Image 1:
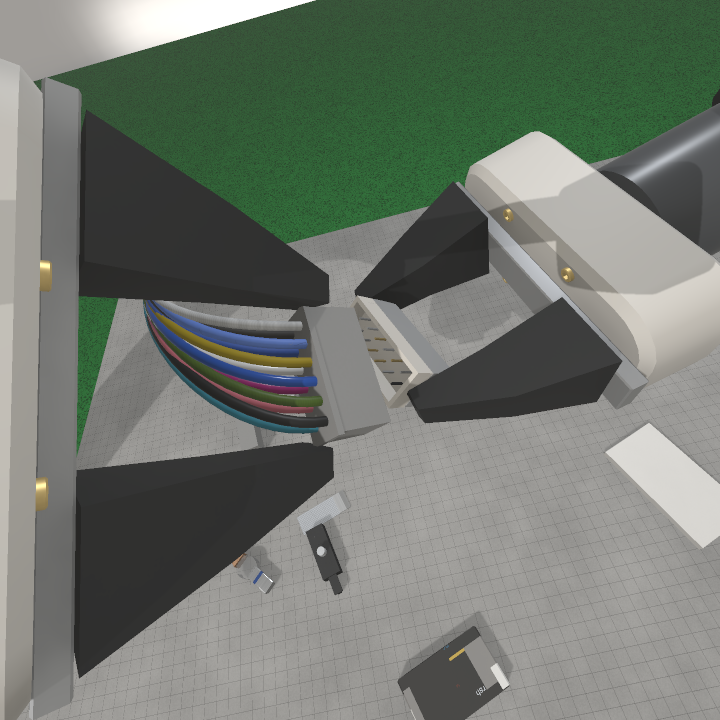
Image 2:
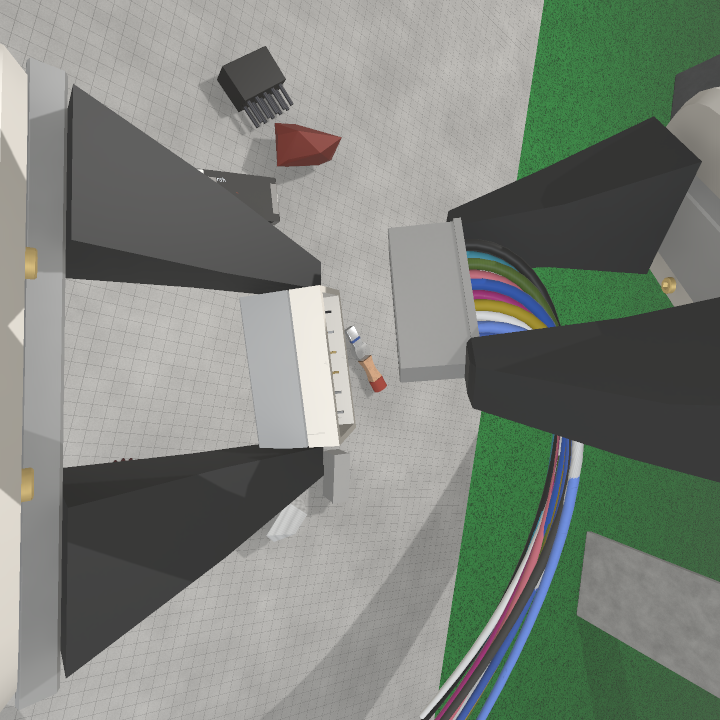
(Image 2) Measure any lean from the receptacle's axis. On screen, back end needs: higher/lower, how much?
Higher, 2°
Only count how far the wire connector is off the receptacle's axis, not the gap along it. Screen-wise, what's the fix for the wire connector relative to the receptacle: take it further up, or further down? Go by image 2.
Take it further down on the screen.
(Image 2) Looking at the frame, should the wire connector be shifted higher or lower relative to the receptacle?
Lower
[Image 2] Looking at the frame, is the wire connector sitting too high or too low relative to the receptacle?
Too high
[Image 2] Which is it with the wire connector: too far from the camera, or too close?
Too close to the camera, 2.5 mm.
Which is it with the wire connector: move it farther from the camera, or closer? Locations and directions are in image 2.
Move it farther from the camera, 2.5 mm.
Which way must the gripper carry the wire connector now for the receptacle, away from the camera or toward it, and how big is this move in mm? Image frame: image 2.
Away from the camera, 2.5 mm.
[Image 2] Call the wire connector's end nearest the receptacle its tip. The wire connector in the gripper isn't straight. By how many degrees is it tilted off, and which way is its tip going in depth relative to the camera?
10°, tip toward the camera
